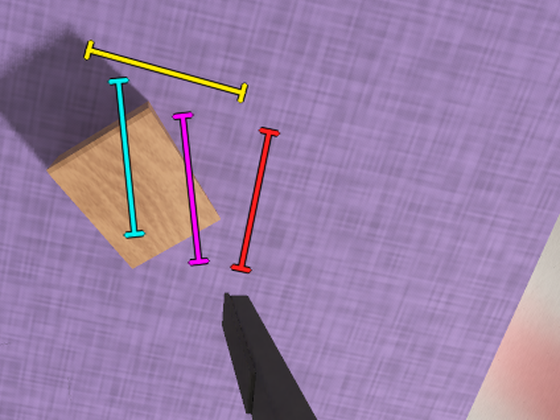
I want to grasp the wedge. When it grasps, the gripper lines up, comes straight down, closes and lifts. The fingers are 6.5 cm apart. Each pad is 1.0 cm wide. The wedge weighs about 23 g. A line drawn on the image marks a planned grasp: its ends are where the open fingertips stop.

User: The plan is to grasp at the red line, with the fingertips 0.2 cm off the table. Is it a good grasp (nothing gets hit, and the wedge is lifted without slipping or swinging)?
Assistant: No
